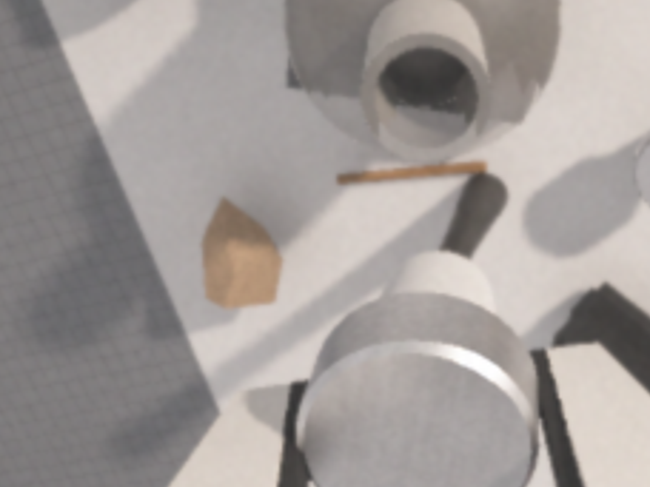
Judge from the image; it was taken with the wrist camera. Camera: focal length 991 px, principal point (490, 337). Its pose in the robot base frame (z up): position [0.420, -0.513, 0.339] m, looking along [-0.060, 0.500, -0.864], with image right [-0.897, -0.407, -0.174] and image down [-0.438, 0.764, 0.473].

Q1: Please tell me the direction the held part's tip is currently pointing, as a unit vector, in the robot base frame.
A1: [0.15, 0.03, -0.99]

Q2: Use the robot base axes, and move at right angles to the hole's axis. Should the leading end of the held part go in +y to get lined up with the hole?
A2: No

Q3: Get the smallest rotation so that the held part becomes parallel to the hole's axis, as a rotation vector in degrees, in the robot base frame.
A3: [2, -5, 0]

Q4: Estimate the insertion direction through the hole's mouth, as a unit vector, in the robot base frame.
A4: [0.23, 0.06, -0.97]

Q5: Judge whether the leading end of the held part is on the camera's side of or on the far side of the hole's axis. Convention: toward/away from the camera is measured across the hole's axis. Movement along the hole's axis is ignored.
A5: Far side

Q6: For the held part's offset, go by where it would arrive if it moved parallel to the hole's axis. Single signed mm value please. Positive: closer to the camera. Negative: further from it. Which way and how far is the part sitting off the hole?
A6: -8

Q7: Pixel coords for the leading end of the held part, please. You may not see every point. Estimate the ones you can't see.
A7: (438, 299)

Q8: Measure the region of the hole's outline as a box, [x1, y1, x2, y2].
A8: [374, 47, 478, 148]

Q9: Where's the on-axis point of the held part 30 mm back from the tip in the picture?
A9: (421, 416)

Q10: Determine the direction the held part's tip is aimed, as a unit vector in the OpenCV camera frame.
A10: [0.02, -0.51, 0.86]

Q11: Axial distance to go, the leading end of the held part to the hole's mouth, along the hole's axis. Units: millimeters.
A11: 70 mm

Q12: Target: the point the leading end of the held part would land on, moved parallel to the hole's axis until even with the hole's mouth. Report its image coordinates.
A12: (431, 136)

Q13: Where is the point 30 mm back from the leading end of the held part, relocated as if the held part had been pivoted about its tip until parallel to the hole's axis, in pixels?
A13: (443, 417)
